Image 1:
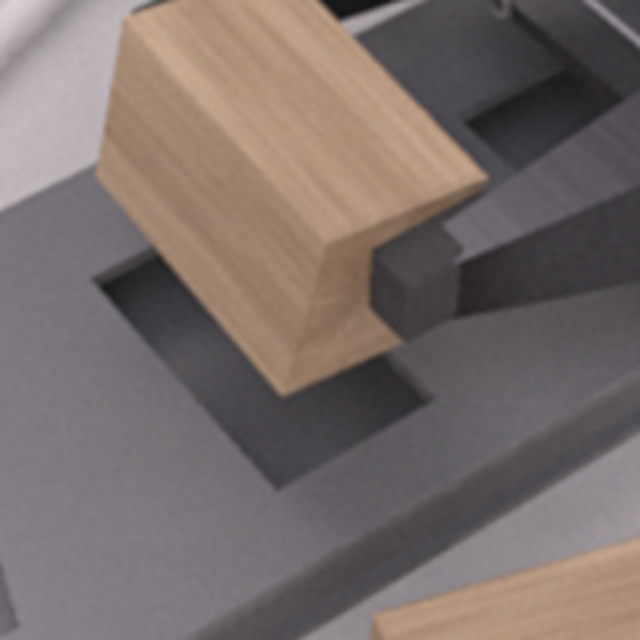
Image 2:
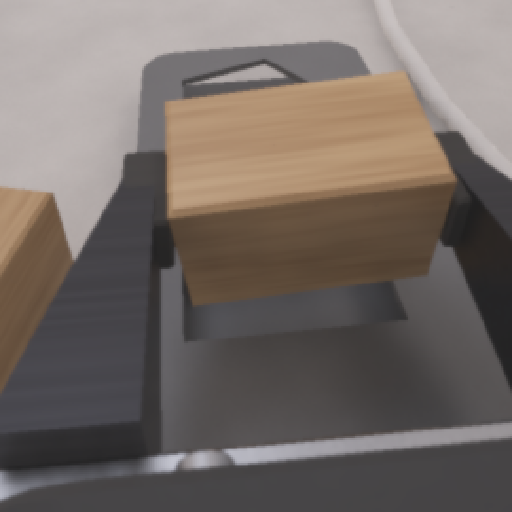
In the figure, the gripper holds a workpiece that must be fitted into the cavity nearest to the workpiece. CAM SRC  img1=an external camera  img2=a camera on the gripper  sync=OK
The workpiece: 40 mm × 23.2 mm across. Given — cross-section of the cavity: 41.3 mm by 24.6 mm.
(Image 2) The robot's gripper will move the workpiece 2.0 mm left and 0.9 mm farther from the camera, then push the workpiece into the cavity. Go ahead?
No. Swing the workpiece's upper end 10 degrees farther from the camera, pivoting on its leading end. Then make that move, and slide it straight in.

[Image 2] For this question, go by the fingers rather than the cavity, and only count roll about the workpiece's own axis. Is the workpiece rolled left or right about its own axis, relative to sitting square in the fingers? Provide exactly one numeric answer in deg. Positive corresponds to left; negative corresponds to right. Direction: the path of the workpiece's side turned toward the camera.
0

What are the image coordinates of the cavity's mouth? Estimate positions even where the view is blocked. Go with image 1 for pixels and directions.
(259, 337)

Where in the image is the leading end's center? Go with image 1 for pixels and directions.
(261, 255)

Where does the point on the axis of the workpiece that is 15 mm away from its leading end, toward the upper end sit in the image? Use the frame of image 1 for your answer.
(284, 169)

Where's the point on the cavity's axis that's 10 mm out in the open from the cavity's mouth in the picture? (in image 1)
(260, 286)

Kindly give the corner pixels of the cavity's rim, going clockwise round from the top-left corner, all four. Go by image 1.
(89, 278), (244, 198), (436, 399), (276, 491)

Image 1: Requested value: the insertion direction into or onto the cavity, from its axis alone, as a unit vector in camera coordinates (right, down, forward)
[-0.01, 0.62, 0.79]

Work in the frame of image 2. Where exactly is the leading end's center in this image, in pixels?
(297, 234)

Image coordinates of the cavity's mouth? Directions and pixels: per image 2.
(285, 276)

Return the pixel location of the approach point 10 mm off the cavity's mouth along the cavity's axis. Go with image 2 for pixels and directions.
(286, 242)

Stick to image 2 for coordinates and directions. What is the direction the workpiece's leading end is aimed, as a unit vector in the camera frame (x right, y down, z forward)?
[0.09, 0.70, 0.71]

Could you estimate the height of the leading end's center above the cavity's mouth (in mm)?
13.3

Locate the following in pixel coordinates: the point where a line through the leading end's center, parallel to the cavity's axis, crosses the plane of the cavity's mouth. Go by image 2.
(295, 280)

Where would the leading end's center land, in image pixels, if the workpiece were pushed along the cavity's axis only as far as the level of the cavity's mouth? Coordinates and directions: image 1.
(259, 324)
